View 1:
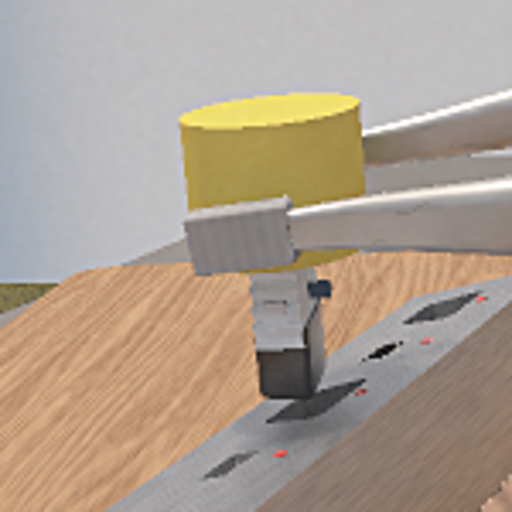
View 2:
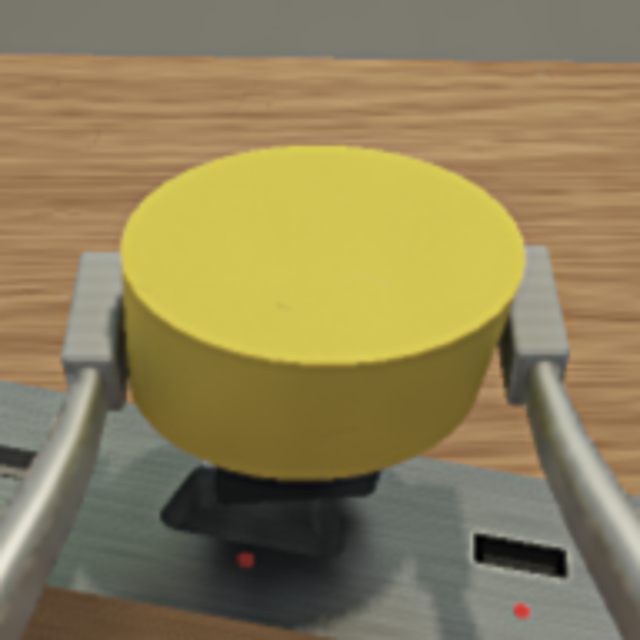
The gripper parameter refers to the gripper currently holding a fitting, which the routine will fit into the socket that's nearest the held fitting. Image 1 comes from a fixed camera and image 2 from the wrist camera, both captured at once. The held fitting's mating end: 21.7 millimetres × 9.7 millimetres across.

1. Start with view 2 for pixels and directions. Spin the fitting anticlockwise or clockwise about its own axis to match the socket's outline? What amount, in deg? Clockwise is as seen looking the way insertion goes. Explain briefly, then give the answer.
Across its tip, its midline runs from [217, 474] to [365, 466]
Matched to the socket, that would run from [218, 457] to [365, 483]
So it's rolled about 15° anticlockwise
So: 15 deg clockwise

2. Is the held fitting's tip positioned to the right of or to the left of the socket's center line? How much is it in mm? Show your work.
Tip at [291, 470], socket at [256, 507]
Gap along the axis ≈ 3.1 mm
Pushed straight in, it lands at [289, 485]
Its miss has a component of 28.3 px to the right
Scale that way ≈ 7.44 px/mm
Offset = 28.3 / 7.44 = 3.8 mm
So: 3.8 mm right

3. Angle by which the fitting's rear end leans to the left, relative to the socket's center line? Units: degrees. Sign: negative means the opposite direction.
+1

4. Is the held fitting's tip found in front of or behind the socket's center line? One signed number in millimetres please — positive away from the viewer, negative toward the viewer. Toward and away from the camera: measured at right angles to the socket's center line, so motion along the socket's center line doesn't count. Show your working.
View 2: tip at [291, 470], socket at [256, 507]
View 1: tip at [293, 384], socket at [314, 402]
Let g be the gap along the axis, d the offset away from view 2's camera, and s the offset to the right in view 2
s ≈ 3.8 mm
In view 2 it looks 5.5 mm out along the axis: 0.65 g + 0.76 d - 0.01 s = 5.5
In view 1 it looks 4.0 mm out along the axis: 0.98 g + 0.07 d + 0.16 s = 4.0
Solving: g = 3.1 mm, d = 4.6 mm
So: +4.6

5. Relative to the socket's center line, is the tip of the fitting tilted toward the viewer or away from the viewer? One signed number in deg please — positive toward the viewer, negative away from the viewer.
-12

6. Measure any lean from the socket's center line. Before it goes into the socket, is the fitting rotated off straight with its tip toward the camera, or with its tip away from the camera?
It's rotated with its tip away from the camera.

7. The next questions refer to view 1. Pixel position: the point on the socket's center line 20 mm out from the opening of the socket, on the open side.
[282, 289]

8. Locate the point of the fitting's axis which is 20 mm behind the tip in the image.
[283, 270]

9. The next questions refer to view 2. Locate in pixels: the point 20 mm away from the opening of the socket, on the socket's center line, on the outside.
[273, 401]

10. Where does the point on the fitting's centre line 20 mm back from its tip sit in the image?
[304, 388]

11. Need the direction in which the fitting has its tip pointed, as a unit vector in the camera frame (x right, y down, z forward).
[-0.08, 0.60, 0.79]

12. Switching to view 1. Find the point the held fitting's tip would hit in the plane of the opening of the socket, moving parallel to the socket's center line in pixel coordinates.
[297, 401]

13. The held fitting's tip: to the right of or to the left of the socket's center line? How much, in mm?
2.7 mm left

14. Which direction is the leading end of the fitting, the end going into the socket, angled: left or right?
left

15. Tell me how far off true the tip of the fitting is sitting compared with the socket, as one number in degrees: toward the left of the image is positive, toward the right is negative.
11°
